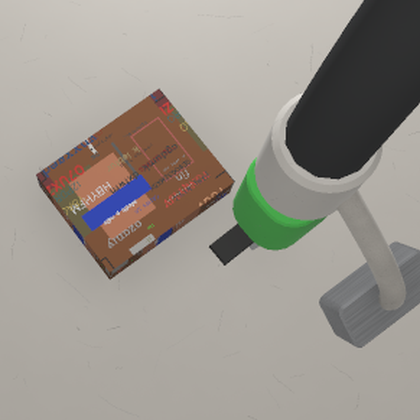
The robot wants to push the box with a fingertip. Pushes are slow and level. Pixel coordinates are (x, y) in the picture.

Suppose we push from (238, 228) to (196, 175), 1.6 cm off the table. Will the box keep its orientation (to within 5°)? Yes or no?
No
